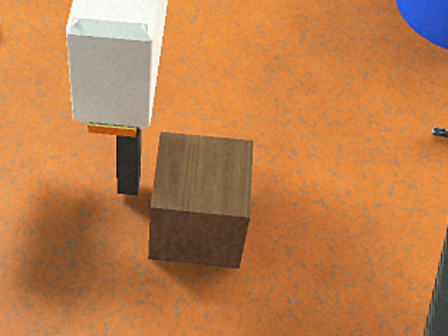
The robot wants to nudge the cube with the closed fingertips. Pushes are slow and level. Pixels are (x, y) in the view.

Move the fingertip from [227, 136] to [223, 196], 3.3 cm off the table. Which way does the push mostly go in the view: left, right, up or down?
down

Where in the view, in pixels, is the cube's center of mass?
[199, 200]

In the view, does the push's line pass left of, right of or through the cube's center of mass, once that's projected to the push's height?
Right of it

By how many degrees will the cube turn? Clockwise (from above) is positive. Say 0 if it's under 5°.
21
